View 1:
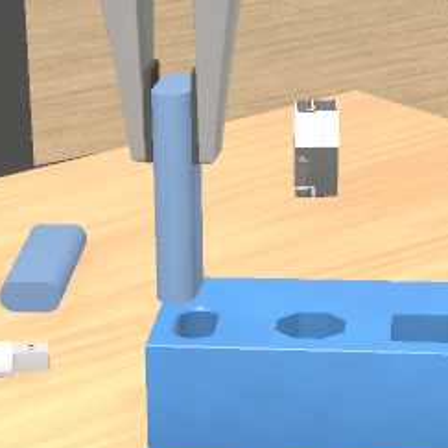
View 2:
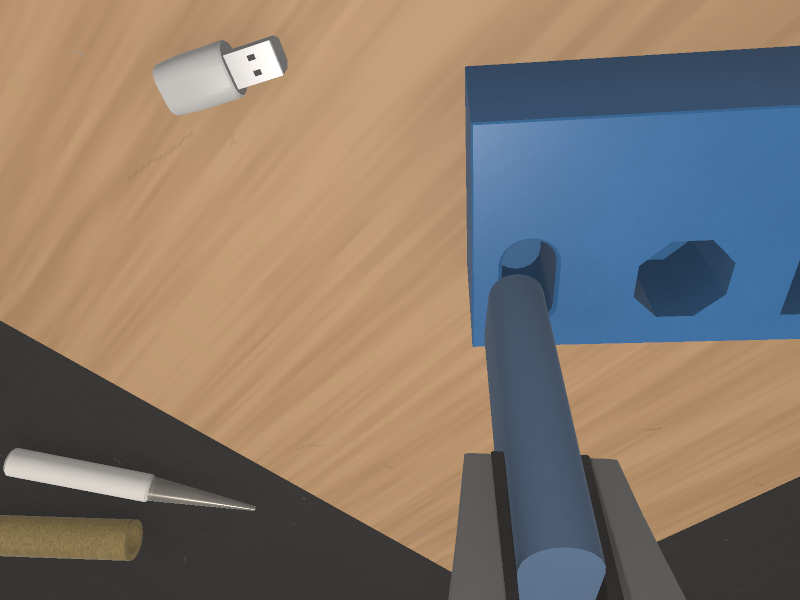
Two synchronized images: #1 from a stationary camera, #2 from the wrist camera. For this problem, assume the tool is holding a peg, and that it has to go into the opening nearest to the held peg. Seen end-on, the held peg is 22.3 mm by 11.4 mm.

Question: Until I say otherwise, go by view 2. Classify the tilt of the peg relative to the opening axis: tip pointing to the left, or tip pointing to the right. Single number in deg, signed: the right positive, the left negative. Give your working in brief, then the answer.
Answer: Tip at [512, 317]
50 mm back along its center line: [543, 519]
If it were straight, that would be at [543, 519]
The difference has a component of 0.0 px to the right
At about 6.7 px/mm, that's 0.0 / 6.7 = 0.0 mm
Its back end leans asin(0.0 / 50) = 0° that way
Final answer: 0

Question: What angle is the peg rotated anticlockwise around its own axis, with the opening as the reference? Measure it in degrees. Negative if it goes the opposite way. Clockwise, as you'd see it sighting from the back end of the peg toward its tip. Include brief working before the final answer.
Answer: Across its tip, its midline runs from [486, 316] to [539, 318]
Matched to the opening, that would run from [486, 317] to [539, 316]
So it's rolled about 5° clockwise
Final answer: -5

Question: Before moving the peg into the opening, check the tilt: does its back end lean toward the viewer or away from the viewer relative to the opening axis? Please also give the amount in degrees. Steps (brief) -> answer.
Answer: Tip at [512, 317]
50 mm back along its center line: [543, 519]
If it were straight, that would be at [543, 519]
The difference has a component of 0.0 px away from the viewer
At about 3.93 px/mm, that's 0.0 / 3.93 = 0.0 mm
Its back end leans asin(0.0 / 50) = 0° that way
Final answer: 0°

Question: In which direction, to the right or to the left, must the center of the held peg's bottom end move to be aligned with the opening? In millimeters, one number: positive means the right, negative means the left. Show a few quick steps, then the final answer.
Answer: Tip at [512, 317], opening at [528, 285]
Gap along the axis ≈ 10.5 mm
Pushed straight in, it lands at [508, 288]
Its miss has a component of 20.2 px to the left
Scale that way ≈ 4.47 px/mm
Offset = 20.2 / 4.47 = 4.5 mm
Final answer: +4.5
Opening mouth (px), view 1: [196, 322]
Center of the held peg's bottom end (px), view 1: [180, 290]
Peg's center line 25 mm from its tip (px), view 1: [178, 209]
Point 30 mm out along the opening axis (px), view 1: [194, 226]
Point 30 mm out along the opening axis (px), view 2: [546, 376]
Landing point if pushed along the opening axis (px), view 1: [181, 323]

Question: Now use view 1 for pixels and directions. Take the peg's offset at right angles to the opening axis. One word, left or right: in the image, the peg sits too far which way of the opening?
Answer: left
